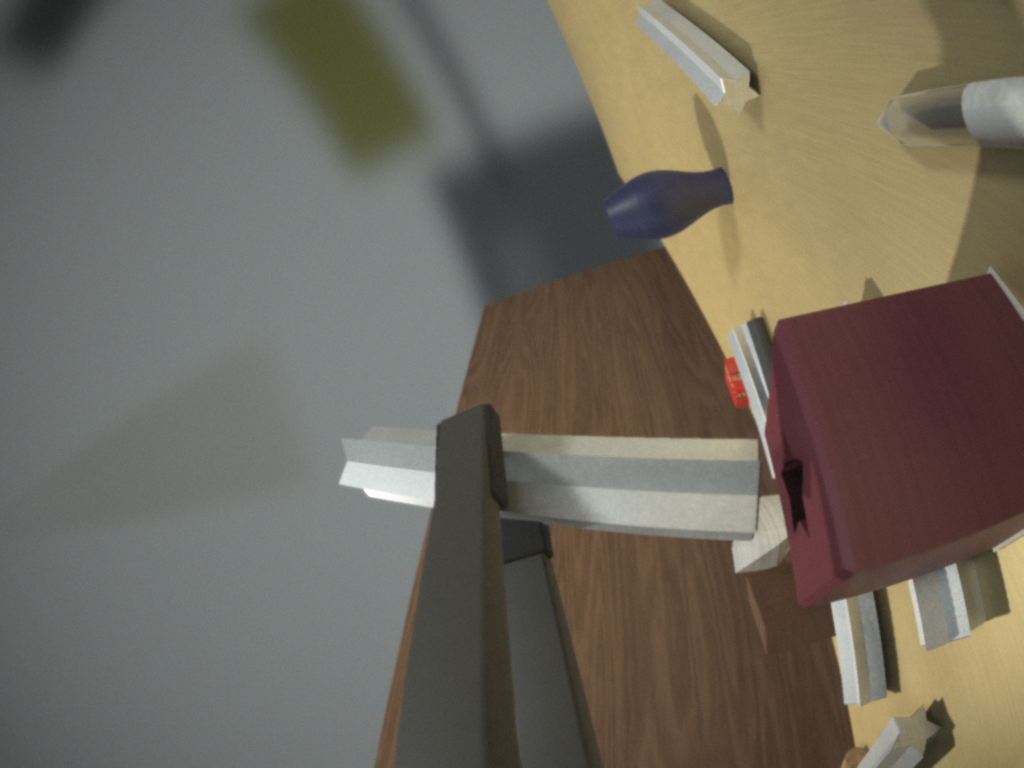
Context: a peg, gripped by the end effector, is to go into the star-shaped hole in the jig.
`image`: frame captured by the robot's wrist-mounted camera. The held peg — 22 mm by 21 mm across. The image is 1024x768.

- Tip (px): (758, 492)

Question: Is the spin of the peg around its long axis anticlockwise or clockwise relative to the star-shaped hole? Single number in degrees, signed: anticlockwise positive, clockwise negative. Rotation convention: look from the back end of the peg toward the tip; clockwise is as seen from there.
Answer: 10

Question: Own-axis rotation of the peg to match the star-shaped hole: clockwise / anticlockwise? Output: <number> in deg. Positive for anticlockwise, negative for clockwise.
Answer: -10
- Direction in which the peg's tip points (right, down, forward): [0.88, -0.01, -0.48]

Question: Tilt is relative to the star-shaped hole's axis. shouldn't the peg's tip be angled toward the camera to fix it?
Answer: no

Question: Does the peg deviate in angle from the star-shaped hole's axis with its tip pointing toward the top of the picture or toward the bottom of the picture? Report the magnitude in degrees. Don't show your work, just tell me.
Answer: 13° down
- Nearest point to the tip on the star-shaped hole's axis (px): (758, 494)
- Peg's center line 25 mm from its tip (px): (643, 488)
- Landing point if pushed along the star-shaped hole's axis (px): (793, 484)
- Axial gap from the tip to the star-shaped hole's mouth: 7.8 mm
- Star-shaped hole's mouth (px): (793, 486)
